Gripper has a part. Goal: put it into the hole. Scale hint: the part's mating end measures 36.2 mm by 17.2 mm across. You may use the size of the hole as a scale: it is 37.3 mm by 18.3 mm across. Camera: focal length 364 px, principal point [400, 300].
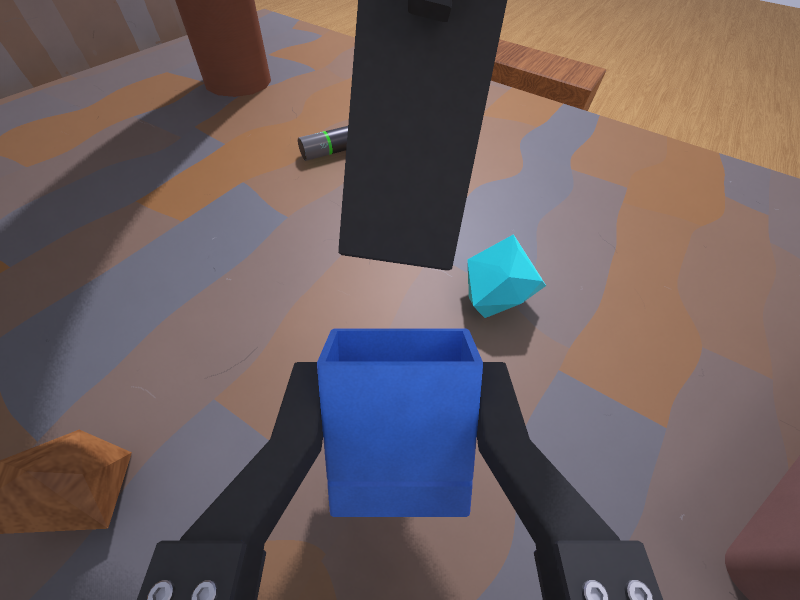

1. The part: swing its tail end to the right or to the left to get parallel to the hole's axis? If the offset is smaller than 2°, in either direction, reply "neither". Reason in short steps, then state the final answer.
Tip at [396, 256]
50 mm back along its center line: [419, 88]
If it were straight, that would be at [395, 87]
The difference has a component of 24.3 px to the right
At about 3.47 px/mm, that's 24.3 / 3.47 = 7.0 mm
Its tail end leans asin(7.0 / 50) = 8° that way, so its tip points to the left
Answer: left
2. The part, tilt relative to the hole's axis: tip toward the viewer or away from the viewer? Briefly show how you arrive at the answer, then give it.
If it were straight, the part would be seen about 77° from end-on
It's seen about 74° from end-on
Its tail end leans 77 - 74 = 3° toward the viewer, so its tip points away from the viewer
Answer: away
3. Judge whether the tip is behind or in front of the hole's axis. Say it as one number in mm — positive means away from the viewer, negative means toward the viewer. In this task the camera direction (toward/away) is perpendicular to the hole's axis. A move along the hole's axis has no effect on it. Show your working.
Tip at [396, 256], hole at [400, 345]
Gap along the axis ≈ 17.6 mm
Pushed straight in, it lands at [396, 305]
Its miss has a component of 39.0 px away from the viewer
Scale that way ≈ 1.26 px/mm
Offset = 39.0 / 1.26 = 31.0 mm
Answer: 31.0
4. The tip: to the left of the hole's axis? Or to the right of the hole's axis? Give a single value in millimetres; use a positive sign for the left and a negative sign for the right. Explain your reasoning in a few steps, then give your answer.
Tip at [396, 256], hole at [400, 345]
Gap along the axis ≈ 17.6 mm
Pushed straight in, it lands at [396, 305]
Its miss has a component of 3.6 px to the left
Scale that way ≈ 3.19 px/mm
Offset = 3.6 / 3.19 = 1.1 mm
Answer: 1.1
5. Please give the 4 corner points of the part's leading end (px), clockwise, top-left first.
[349, 243], [444, 257], [448, 270], [341, 255]
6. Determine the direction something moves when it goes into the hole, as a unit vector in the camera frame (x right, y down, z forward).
[0.00, 0.94, 0.34]
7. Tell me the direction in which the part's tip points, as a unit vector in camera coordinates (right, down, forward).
[-0.14, 0.91, 0.38]
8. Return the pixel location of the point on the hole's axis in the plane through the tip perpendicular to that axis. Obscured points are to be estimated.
[400, 283]
